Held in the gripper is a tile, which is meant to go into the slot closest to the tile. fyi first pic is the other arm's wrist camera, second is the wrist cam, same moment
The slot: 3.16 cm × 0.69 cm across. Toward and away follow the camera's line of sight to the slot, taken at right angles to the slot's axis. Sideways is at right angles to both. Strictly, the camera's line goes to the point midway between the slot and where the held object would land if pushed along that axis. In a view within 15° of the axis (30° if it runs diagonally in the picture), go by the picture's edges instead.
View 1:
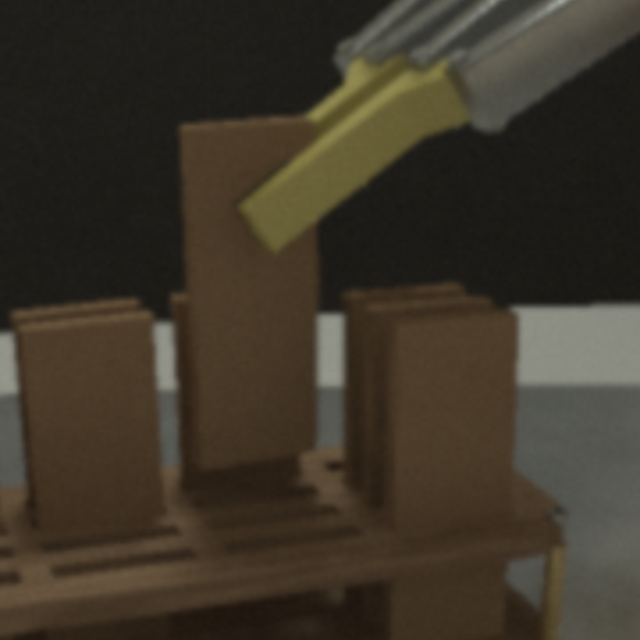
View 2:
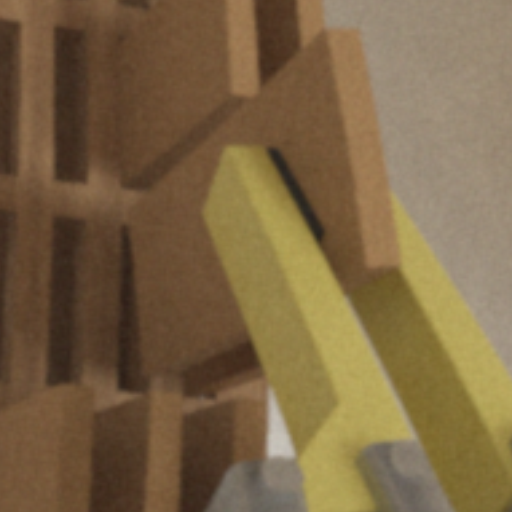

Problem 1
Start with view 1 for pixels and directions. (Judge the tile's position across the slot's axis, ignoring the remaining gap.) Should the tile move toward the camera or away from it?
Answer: away
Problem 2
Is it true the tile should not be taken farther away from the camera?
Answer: No
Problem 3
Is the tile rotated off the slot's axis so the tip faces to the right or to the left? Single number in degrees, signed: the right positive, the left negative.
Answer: -1
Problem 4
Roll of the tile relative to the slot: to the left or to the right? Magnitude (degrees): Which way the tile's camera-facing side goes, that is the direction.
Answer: right, 7 degrees
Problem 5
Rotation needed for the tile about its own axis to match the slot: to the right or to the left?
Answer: left
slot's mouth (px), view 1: (256, 496)
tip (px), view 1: (255, 457)
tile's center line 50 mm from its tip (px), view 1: (252, 248)
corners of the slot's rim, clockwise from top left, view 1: (189, 499), (313, 484), (323, 493), (196, 510)
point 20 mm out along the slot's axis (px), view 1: (254, 416)
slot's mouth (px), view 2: (136, 308)
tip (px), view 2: (149, 291)
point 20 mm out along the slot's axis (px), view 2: (179, 283)
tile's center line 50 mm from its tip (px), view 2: (268, 211)
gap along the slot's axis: 10.6 mm
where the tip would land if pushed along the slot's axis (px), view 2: (127, 304)
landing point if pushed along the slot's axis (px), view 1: (256, 499)
